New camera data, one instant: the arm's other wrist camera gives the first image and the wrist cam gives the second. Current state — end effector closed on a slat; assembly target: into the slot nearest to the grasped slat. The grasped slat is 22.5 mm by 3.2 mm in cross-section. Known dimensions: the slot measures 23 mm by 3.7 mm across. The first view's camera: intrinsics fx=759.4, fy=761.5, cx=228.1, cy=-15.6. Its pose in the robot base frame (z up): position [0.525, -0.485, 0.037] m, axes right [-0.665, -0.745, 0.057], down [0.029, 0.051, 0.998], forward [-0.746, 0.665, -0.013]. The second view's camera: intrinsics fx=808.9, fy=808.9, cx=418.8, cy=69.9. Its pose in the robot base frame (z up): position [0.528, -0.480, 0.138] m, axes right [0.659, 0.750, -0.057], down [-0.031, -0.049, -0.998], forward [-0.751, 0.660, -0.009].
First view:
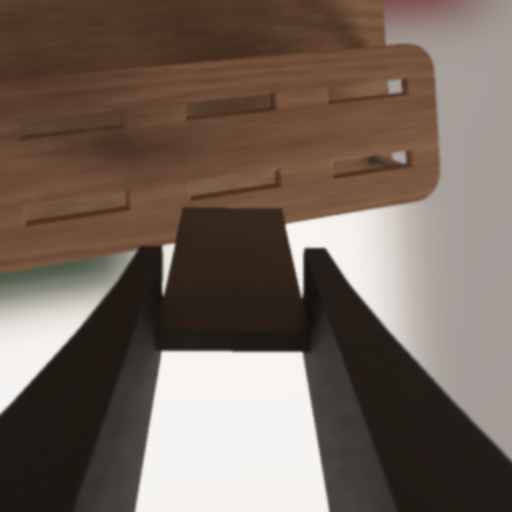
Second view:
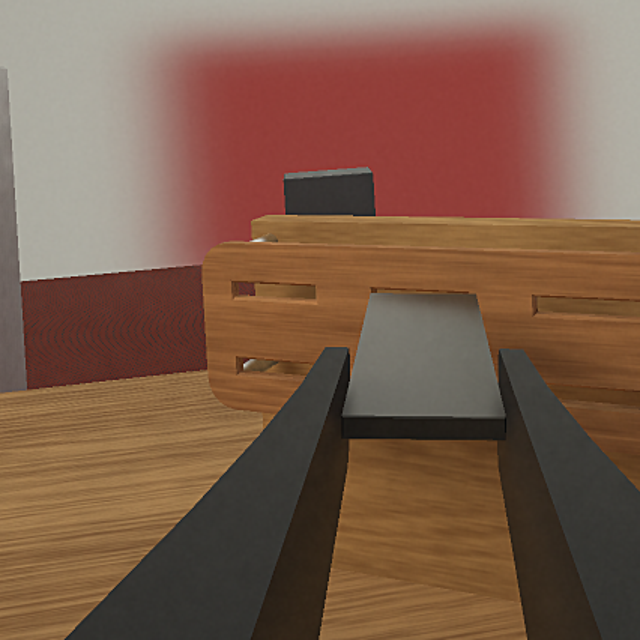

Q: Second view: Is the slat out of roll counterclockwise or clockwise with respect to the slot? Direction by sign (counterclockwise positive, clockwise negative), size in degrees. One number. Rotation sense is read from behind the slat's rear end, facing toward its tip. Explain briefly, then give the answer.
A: Across its tip, its midline runs from (370, 300) to (476, 301)
Matched to the slot, that would run from (370, 303) to (476, 298)
So it's rolled about 4° clockwise
So: -4

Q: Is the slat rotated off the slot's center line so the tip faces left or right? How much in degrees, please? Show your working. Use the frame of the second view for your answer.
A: Tip at (423, 300)
50 mm back along its center line: (423, 394)
If it were straight, that would be at (312, 395)
The difference has a component of 104.3 px right
At about 6.04 px/mm, that's 104.3 / 6.04 = 17.3 mm
Its rear end leans asin(17.3 / 50) = 20° that way, so its tip points left
So: left, 20°

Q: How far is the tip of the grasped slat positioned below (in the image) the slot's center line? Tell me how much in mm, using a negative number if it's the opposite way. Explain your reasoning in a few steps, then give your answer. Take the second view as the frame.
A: Tip at (423, 300), slot at (419, 300)
Gap along the axis ≈ 11.9 mm
Pushed straight in, it lands at (441, 285)
Its miss has a component of 17.0 px up in the image
Scale that way ≈ 4.34 px/mm
Offset = 17.0 / 4.34 = 3.9 mm
So: -3.9
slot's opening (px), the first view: (235, 184)
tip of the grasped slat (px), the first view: (232, 214)
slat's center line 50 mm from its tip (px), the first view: (232, 307)
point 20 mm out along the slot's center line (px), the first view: (267, 203)
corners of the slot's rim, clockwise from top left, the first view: (190, 182), (278, 170), (279, 185), (191, 198)
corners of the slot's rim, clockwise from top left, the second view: (373, 289), (466, 294), (467, 310), (374, 305)
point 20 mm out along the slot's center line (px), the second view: (385, 328)
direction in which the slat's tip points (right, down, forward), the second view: [0.00, 0.00, 1.00]
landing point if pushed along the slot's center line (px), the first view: (215, 202)
